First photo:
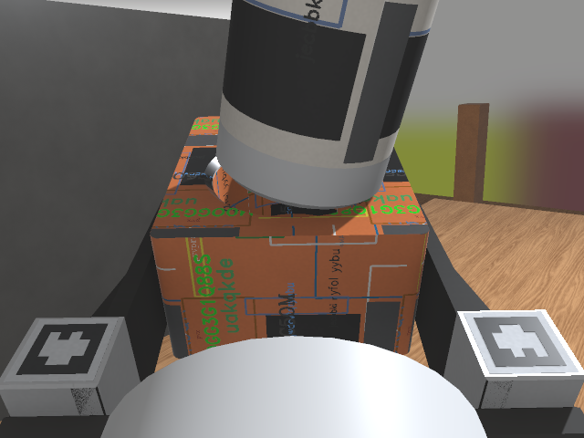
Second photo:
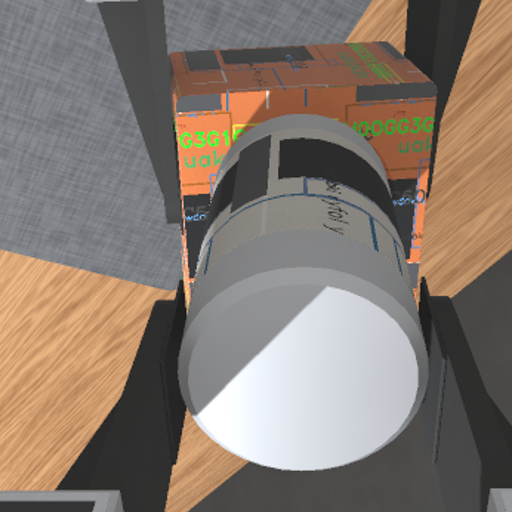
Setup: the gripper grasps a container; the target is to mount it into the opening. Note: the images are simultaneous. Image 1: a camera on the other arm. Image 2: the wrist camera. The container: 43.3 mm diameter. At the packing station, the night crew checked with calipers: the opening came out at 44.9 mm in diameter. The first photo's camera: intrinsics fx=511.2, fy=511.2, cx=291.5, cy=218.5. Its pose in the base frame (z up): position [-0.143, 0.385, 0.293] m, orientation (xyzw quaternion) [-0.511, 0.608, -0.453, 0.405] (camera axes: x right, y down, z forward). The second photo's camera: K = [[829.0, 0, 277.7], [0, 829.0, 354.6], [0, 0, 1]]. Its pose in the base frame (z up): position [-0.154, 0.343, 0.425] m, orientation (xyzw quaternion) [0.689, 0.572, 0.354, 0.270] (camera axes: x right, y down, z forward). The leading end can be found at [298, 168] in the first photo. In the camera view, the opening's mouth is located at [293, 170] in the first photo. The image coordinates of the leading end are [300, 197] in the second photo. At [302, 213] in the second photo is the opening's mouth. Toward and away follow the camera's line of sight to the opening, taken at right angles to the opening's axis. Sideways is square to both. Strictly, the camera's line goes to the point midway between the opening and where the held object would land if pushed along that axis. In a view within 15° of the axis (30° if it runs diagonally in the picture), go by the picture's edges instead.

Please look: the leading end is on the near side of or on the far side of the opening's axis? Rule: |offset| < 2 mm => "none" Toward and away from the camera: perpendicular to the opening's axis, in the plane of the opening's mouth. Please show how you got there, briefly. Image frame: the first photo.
The first photo: leading end at [298, 168], opening at [293, 170]
The second photo: leading end at [300, 197], opening at [302, 213]
Let g be the gap along the axis, d the offset away from the first photo's camera, and s the offset to the right in the first photo
s ≈ 1.4 mm
In the first photo it looks 0.5 mm out along the axis: 0.89 g + 0.45 d = 0.5
In the second photo it looks -4.0 mm out along the axis: 0.46 g + 0.81 d - 0.36 s = -4.0
Solving: g = 3.8 mm, d = -6.5 mm
Final answer: near side
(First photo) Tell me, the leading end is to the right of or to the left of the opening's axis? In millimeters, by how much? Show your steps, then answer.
Leading end at [298, 168], opening at [293, 170]
Gap along the axis ≈ 3.8 mm
Pushed straight in, it lands at [298, 181]
Its miss has a component of 5.1 px right
Scale that way ≈ 3.71 px/mm
Offset = 5.1 / 3.71 = 1.4 mm
Final answer: 1.4 mm right
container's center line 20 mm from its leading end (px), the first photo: [314, 94]
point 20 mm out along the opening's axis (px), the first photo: [292, 99]
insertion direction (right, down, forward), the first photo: [0.01, 0.84, 0.54]
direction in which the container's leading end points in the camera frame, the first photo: [-0.18, 0.83, 0.53]
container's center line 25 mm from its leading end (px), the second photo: [301, 242]
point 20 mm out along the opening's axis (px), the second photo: [319, 249]
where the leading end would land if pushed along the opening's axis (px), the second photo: [298, 191]
